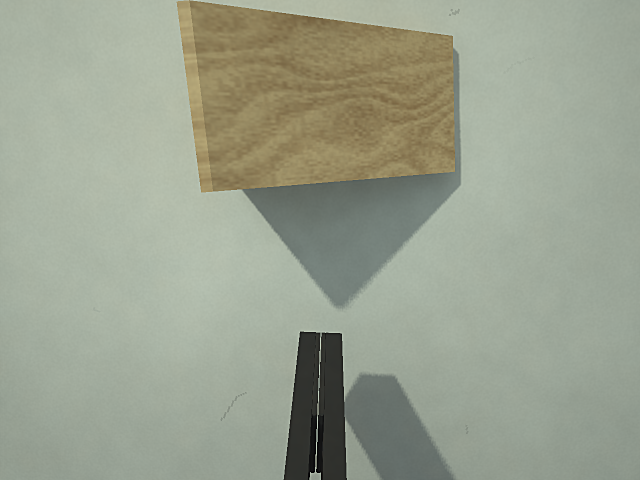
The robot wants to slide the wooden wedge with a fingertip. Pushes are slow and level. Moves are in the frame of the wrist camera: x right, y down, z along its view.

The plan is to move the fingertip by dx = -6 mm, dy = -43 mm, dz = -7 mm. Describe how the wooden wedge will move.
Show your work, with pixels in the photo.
The push goes from (319, 361) to (290, 154).
In the photo, it goes mostly up.
The center of mass is at (309, 112). Projected to the push's height, it's at (308, 108).
The push's line passes left of the center of mass.
Pushing up, left of the center of mass, turns it clockwise.
Answer: It slides, and turns clockwise by about 10° (seen from above).

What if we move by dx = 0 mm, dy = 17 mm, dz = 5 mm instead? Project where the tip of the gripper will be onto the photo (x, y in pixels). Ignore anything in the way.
(321, 425)

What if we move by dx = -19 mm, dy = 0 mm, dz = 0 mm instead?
(235, 361)
